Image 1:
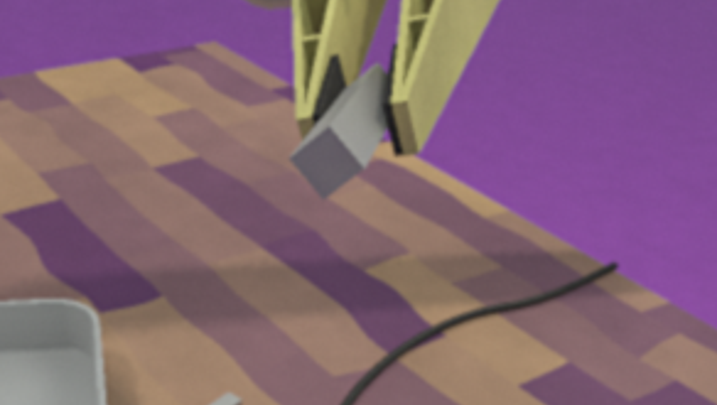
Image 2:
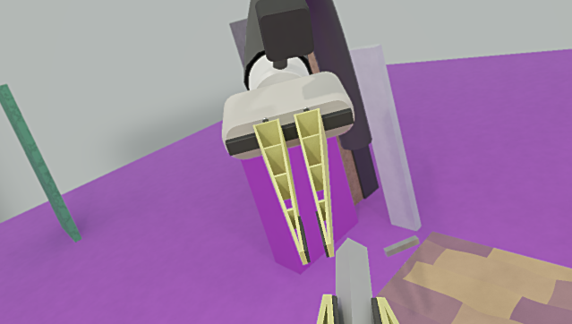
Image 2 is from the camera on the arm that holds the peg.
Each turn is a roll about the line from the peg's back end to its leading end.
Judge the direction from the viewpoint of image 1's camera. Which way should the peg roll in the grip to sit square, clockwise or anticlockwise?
clockwise
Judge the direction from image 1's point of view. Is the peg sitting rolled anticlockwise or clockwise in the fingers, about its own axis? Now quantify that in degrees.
anticlockwise, 29°
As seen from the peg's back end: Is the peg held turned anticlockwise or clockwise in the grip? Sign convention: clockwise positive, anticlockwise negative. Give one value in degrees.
29
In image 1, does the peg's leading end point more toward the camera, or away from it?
toward
